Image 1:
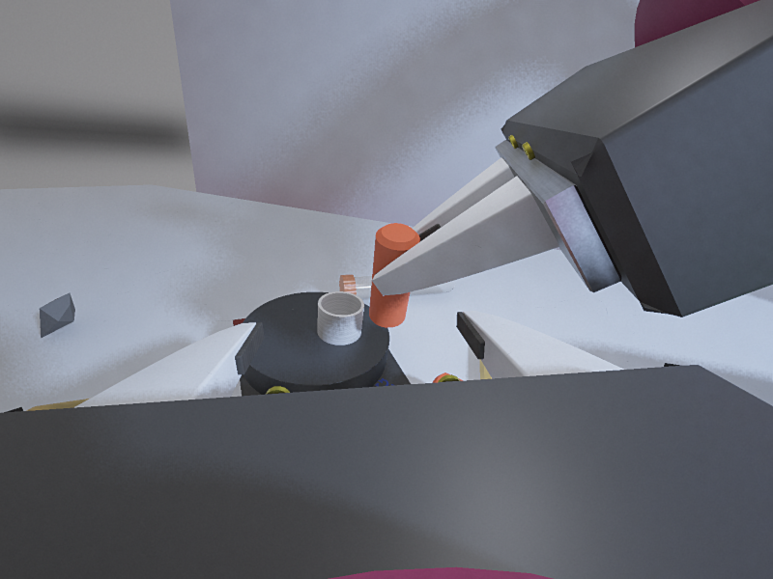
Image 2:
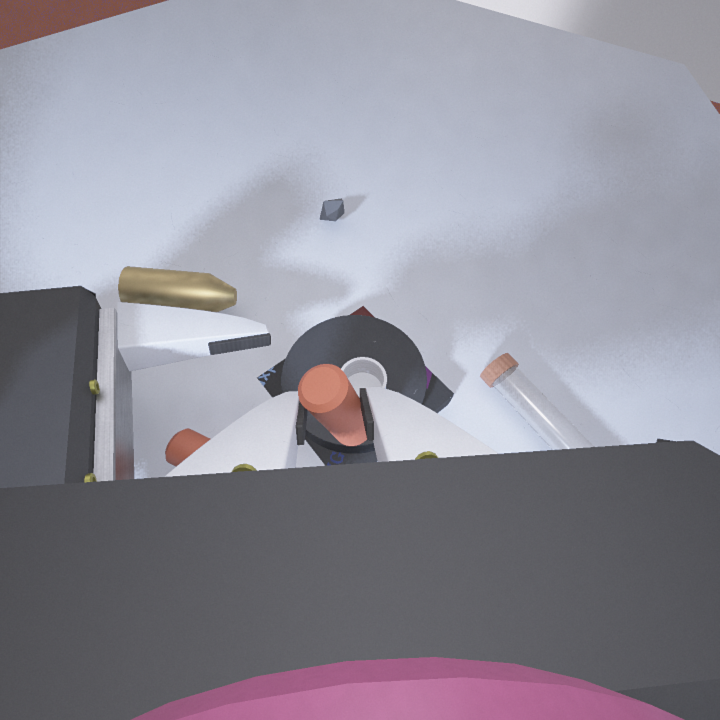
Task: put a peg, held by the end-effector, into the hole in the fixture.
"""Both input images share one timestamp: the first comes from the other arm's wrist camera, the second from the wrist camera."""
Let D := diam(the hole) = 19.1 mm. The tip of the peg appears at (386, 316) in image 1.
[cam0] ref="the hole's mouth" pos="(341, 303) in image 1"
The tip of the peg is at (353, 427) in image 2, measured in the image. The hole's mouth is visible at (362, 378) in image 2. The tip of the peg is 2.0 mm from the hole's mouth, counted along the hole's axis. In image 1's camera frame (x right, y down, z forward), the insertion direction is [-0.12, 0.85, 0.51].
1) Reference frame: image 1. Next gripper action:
Tilt the peg's rear end 12.0 degrees further from the camera, pivoting on its tip. Move the peg 2.15 cm to the left and 0.99 cm further from the camera. Then push it straight in.

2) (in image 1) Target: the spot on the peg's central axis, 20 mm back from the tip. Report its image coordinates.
(391, 283)

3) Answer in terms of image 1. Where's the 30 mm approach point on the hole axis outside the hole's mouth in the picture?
(345, 245)

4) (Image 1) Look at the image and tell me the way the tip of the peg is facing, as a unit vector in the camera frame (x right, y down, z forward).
[-0.09, 0.73, 0.68]

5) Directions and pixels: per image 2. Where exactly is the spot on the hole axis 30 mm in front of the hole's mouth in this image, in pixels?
(362, 343)

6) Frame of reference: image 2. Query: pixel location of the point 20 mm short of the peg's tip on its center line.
(341, 411)

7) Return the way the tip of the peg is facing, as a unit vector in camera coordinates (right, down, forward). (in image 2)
[0.21, 0.44, 0.87]

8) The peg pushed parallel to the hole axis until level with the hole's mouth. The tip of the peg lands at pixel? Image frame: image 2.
(353, 428)

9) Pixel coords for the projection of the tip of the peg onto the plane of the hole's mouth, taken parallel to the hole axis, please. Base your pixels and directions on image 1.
(386, 320)

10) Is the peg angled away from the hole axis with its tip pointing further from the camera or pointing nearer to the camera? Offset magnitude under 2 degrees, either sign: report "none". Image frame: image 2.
none

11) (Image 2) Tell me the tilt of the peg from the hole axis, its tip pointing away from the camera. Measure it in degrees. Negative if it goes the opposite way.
1.5
